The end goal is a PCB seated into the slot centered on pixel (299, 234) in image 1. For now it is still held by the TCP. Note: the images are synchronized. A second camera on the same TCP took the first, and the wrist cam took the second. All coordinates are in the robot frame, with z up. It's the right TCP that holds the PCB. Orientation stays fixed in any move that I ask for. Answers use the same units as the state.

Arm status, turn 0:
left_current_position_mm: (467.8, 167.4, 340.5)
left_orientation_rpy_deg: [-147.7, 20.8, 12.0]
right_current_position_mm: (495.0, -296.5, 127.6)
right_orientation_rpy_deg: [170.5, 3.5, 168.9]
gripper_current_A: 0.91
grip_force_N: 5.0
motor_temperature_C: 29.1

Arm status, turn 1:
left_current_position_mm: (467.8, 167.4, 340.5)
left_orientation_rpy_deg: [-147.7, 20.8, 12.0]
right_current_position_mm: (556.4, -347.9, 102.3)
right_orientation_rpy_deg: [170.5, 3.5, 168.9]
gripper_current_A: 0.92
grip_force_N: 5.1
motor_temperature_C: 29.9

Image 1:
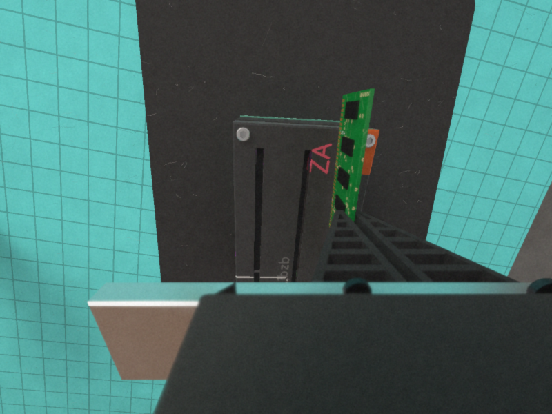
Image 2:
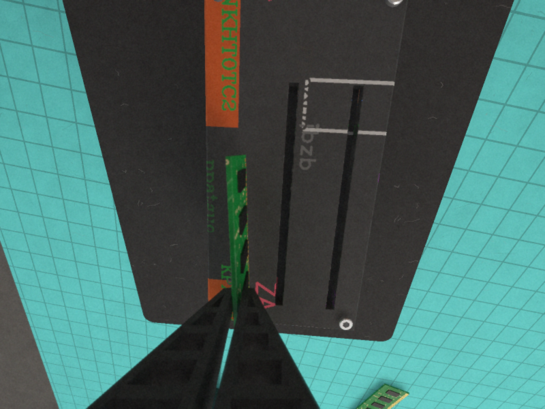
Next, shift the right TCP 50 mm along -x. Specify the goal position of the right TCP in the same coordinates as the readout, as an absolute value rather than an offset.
(506.4, -347.9, 102.3)
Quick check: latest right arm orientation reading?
[170.5, 3.5, 168.9]
